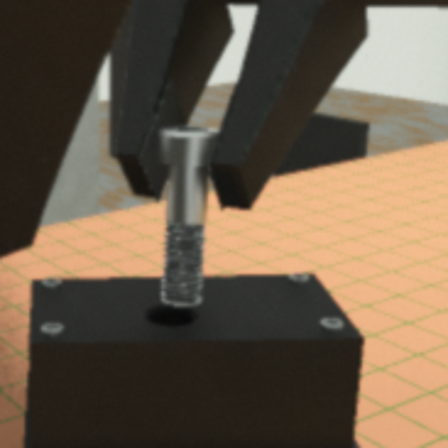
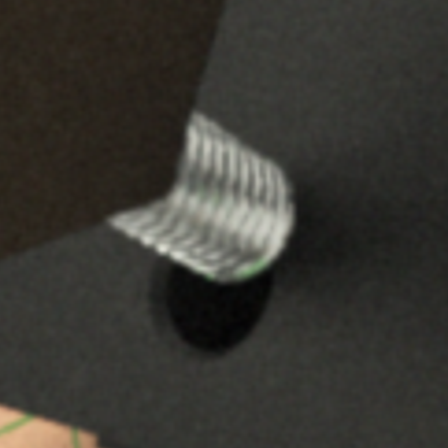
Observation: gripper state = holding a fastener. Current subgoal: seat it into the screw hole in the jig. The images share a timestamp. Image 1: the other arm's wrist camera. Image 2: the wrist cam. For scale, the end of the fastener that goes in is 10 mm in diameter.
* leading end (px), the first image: (181, 301)
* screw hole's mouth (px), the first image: (170, 315)
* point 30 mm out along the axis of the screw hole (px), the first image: (173, 193)
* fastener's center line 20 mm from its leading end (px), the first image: (185, 220)
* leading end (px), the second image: (243, 220)
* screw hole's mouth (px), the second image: (210, 280)
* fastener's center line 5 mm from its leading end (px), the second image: (205, 198)
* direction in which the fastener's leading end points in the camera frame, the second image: [0.59, 0.30, 0.75]
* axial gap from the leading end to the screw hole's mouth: 1.5 mm
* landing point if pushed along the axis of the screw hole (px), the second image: (256, 225)
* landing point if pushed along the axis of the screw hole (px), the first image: (180, 307)
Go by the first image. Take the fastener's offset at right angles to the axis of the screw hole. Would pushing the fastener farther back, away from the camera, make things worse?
Yes
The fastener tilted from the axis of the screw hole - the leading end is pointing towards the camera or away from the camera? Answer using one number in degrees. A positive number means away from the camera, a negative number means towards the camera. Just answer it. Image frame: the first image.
-6
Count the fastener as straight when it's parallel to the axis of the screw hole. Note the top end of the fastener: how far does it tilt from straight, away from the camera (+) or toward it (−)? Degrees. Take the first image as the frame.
6°
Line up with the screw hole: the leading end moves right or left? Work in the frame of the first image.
left
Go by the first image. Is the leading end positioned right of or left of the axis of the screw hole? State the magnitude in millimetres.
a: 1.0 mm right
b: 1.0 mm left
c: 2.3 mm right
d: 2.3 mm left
c
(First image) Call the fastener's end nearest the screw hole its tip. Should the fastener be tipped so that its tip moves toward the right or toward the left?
Its tip should move toward the right.
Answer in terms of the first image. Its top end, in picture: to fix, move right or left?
left
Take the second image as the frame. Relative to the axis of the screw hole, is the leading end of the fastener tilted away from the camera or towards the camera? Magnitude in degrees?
2° away
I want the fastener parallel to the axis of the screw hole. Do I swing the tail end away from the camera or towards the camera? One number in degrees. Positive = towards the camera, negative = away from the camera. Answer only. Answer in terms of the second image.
-2
